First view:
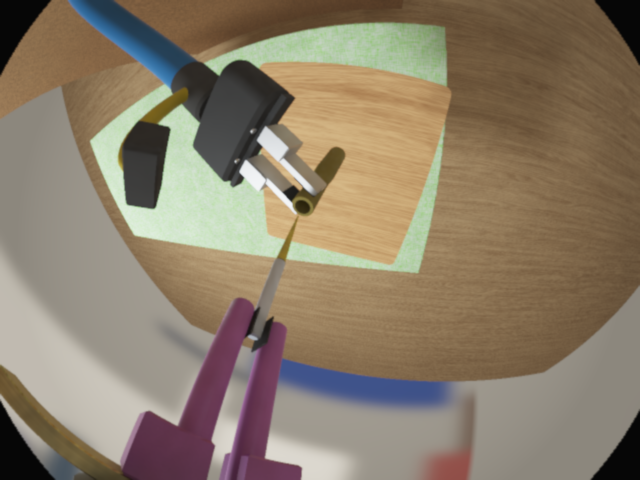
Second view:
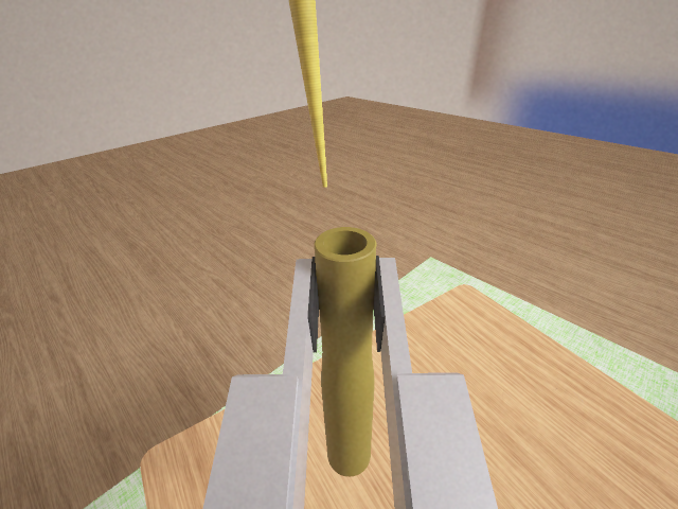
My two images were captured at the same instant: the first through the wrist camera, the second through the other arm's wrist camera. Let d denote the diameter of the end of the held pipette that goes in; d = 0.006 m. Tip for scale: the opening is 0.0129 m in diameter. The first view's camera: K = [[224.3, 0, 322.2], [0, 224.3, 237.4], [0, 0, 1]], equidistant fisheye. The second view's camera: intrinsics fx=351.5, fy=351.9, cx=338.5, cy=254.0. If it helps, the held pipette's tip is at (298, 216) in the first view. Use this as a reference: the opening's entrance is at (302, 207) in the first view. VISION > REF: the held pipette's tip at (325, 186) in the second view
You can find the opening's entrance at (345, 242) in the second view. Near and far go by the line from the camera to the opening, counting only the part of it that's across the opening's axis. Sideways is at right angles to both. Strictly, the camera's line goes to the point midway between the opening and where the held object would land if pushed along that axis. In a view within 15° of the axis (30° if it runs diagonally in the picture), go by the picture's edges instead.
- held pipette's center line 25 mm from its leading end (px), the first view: (288, 239)
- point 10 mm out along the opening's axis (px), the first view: (298, 214)
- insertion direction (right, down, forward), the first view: [0.27, -0.63, 0.73]
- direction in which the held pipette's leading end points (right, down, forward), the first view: [0.14, -0.64, 0.75]
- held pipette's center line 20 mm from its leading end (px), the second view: (315, 105)
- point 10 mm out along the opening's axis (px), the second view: (344, 211)
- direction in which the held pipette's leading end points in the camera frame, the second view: [0.10, 0.86, 0.49]
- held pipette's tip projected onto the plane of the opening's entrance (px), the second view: (328, 242)
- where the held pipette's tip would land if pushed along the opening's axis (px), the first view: (306, 203)
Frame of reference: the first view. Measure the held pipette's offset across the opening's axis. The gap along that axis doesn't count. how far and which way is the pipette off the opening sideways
0.8 mm right
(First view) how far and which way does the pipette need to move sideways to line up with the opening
0.8 mm left
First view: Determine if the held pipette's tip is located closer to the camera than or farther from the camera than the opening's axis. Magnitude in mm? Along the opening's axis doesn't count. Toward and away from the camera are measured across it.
4.9 mm closer
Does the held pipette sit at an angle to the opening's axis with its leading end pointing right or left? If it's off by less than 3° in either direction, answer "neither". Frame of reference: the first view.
left
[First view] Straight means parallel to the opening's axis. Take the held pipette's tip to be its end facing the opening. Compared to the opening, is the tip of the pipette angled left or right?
Left.
